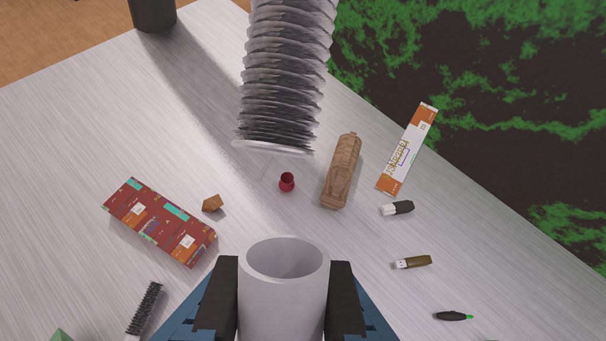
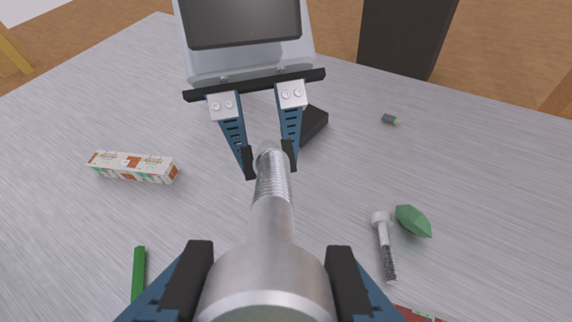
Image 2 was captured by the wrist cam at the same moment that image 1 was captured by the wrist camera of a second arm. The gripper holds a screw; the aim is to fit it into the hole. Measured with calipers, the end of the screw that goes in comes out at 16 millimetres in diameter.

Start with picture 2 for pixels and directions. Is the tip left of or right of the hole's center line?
Right
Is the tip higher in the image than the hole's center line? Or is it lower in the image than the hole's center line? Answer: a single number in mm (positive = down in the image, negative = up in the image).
-5
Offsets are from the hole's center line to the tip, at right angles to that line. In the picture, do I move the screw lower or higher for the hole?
Move it lower in the picture.
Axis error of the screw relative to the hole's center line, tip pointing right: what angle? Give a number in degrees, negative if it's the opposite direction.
3
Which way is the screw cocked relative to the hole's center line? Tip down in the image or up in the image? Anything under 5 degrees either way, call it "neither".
Up
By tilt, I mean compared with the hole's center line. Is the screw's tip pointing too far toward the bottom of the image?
No
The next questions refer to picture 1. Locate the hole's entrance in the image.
[284, 255]
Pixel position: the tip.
[272, 152]
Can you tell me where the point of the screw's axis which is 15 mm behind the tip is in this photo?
[284, 72]
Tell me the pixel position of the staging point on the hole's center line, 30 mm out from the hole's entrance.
[293, 117]
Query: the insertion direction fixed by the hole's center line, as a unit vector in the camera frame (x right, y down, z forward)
[-0.07, 0.97, 0.25]
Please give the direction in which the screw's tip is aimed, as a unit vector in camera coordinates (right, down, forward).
[-0.15, 0.99, 0.01]
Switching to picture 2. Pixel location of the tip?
[274, 162]
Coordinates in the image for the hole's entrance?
[269, 164]
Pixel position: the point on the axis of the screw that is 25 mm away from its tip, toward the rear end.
[273, 183]
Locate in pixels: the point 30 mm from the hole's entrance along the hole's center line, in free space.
[269, 173]
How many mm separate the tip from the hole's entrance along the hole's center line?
23 mm
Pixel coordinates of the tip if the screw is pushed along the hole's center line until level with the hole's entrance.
[273, 156]
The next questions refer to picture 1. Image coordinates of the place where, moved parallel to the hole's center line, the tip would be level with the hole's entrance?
[268, 265]
